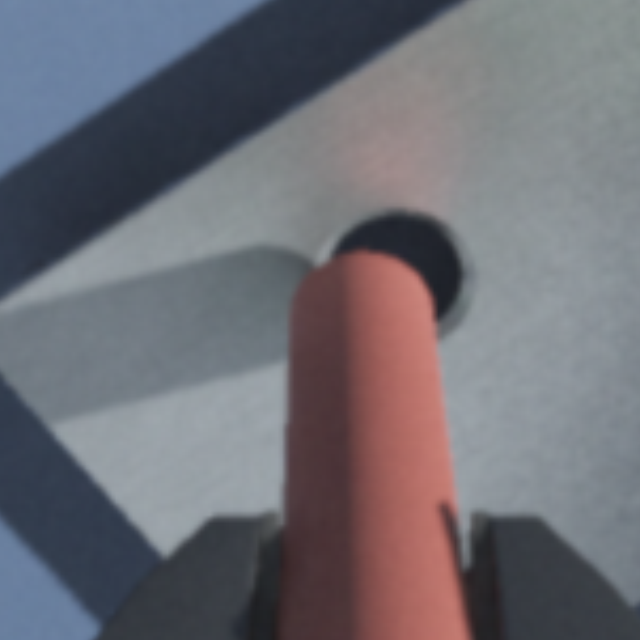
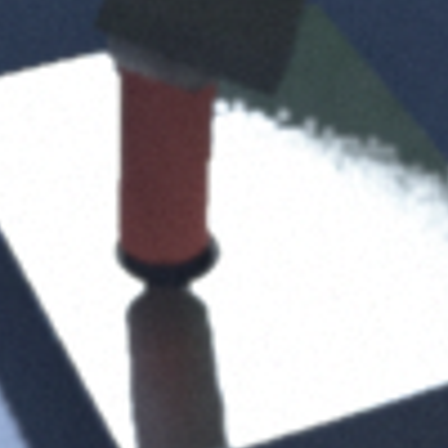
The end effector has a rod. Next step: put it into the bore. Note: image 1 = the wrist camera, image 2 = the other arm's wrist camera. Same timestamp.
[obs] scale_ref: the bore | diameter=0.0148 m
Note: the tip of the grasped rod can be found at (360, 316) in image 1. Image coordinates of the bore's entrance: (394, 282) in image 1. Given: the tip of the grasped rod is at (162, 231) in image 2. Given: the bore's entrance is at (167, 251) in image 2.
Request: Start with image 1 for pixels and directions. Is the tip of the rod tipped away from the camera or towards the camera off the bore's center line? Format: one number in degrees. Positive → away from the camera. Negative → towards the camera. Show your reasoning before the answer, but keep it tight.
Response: If it were straight, the rod would be seen about 30° from end-on
It's seen about 30° from end-on
Its rear end leans 30 - 30 = 0°
So: 0

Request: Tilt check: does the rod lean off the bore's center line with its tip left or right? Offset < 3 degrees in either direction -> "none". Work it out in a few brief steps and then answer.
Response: Tip at (360, 316)
30 mm back along its center line: (368, 498)
If it were straight, that would be at (364, 494)
The difference has a component of 4.7 px right
At about 11.88 px/mm, that's 4.7 / 11.88 = 0.4 mm
Its rear end leans asin(0.4 / 30) = 1° that way, so its tip points left
So: none

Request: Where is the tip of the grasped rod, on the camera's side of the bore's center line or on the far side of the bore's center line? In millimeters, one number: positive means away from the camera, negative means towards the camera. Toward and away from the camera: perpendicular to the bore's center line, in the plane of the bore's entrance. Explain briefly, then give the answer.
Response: Image 1: tip at (360, 316), bore at (394, 282)
Image 2: tip at (162, 231), bore at (167, 251)
Let g be the gap along the axis, d the offset away from image 1's camera, and s the offset to the right in image 1
s ≈ -3.7 mm
In image 1 it looks 3.2 mm out along the axis: 0.48 g + 0.88 d + 0.02 s = 3.2
In image 2 it looks 3.0 mm out along the axis: 0.75 g - 0.1 d + 0.66 s = 3.0
Solving: g = 7.2 mm, d = -0.2 mm
So: -0.2

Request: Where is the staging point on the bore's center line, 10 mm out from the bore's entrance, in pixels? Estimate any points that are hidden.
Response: (397, 330)

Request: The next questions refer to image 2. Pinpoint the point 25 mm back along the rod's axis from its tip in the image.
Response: (166, 99)

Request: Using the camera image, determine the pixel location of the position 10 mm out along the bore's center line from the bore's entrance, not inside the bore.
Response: (167, 202)

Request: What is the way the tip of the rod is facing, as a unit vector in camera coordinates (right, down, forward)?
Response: [-0.03, 0.81, 0.58]

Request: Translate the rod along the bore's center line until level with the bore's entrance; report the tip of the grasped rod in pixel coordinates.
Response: (162, 267)

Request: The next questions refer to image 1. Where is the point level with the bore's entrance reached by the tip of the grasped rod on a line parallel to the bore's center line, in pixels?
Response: (359, 282)
